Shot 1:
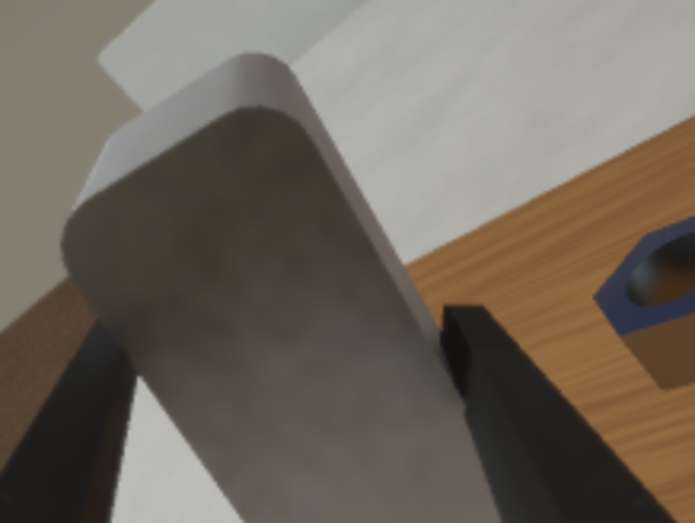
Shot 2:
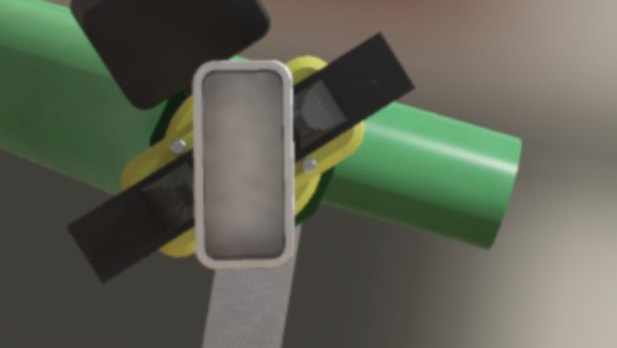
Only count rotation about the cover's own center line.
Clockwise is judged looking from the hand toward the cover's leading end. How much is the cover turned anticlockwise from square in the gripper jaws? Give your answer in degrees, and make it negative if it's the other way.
31

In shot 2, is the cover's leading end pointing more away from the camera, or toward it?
Toward

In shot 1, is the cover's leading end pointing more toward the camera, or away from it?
Away

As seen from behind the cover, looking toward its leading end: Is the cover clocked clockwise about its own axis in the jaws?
No
